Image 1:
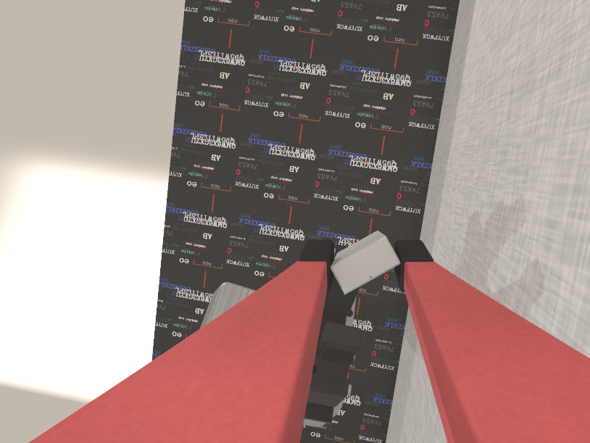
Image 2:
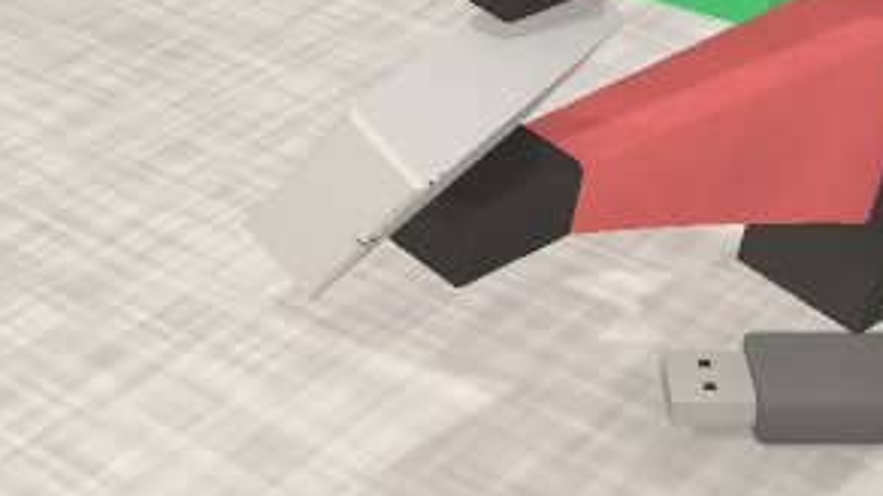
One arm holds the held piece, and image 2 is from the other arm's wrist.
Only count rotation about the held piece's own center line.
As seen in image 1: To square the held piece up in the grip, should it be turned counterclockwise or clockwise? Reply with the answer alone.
Clockwise
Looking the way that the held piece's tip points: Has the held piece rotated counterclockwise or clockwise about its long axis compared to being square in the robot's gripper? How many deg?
Counterclockwise, 29°
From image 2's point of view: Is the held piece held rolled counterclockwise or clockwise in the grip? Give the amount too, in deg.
Clockwise, 29°
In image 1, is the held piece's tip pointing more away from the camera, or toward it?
Away
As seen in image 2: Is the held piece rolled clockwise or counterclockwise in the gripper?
Clockwise
